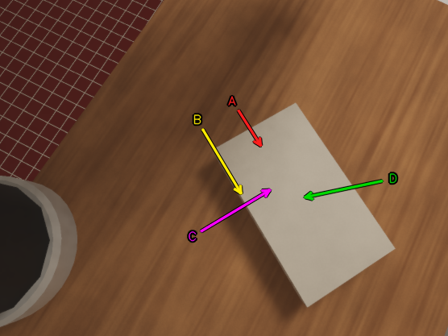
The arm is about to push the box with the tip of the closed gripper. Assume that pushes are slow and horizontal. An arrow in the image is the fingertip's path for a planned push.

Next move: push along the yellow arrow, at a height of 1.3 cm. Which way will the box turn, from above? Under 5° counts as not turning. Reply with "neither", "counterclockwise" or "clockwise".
counterclockwise
